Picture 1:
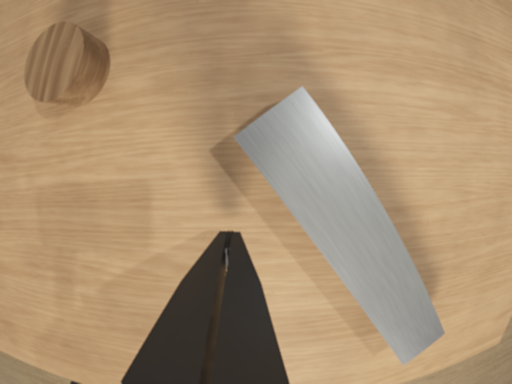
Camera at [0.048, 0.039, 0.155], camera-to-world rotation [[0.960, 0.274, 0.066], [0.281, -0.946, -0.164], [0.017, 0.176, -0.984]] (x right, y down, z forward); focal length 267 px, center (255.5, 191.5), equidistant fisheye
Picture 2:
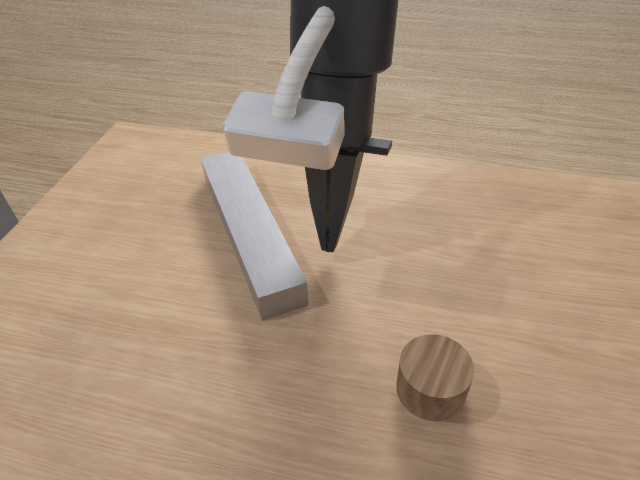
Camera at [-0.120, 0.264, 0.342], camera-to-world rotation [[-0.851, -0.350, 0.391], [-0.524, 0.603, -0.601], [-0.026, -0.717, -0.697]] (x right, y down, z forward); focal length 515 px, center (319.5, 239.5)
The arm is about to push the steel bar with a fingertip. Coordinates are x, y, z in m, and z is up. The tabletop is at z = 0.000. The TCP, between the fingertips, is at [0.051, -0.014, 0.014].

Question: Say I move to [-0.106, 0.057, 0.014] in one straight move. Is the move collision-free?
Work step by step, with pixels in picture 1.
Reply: Path of the gripper's tip: [230, 239] to [42, 69]
Height above the table: 0.014 m to 0.014 m
After 0.121 m, a finger hits the cylinder at [72, 100].
Answer: No

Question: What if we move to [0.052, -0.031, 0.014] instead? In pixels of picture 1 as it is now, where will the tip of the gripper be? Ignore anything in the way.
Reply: [224, 265]

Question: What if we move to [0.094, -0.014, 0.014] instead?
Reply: [301, 257]

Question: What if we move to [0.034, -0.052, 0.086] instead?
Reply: [153, 371]

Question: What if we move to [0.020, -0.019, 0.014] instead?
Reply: [175, 231]

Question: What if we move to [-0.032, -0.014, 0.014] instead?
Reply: [100, 198]
